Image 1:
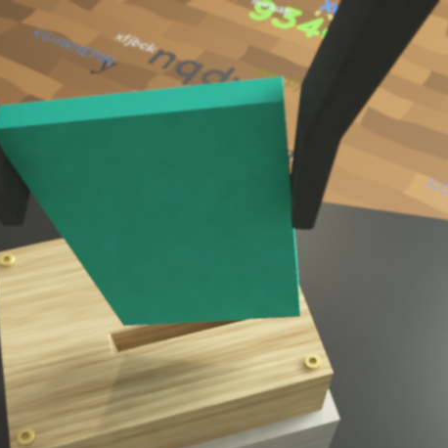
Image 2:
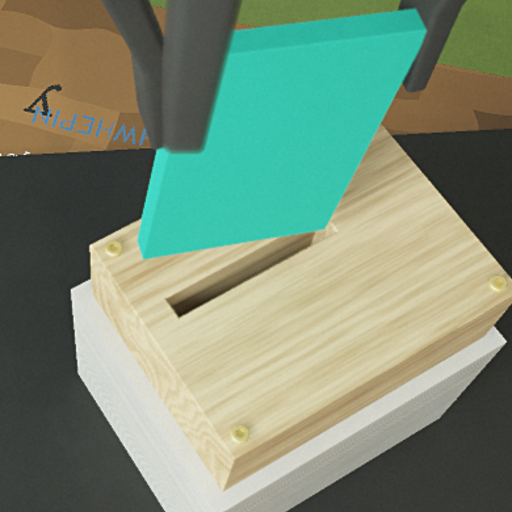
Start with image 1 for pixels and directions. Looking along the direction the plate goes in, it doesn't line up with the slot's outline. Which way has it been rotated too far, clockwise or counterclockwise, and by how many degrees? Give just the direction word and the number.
clockwise 16

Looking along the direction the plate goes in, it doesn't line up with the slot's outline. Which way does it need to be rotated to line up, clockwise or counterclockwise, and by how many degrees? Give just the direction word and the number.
counterclockwise 16

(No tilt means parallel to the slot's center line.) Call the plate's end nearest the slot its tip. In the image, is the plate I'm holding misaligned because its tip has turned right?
Yes

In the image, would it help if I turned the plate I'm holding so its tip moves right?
No

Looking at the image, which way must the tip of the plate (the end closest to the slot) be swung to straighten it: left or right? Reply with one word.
left

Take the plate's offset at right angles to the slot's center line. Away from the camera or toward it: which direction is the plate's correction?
Away from the camera.

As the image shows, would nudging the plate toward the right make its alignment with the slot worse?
Yes

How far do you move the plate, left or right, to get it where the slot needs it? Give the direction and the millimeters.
6 mm left
